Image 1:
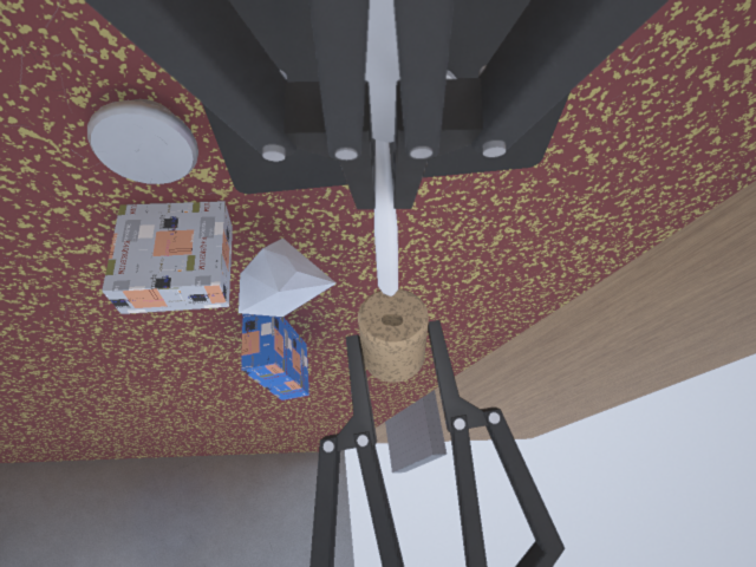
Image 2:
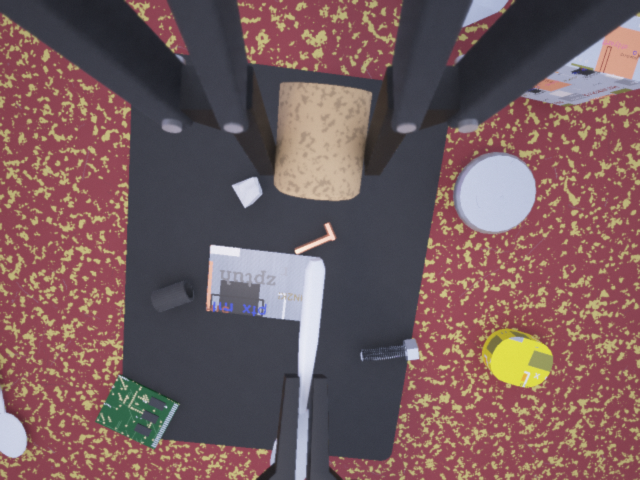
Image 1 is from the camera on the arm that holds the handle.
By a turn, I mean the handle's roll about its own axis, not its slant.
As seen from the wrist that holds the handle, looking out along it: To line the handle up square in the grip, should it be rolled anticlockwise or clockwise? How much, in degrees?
Anticlockwise, 27 degrees
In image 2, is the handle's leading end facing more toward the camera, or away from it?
Toward
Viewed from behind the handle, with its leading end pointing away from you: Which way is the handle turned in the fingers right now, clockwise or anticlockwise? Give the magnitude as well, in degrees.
Clockwise, 27 degrees
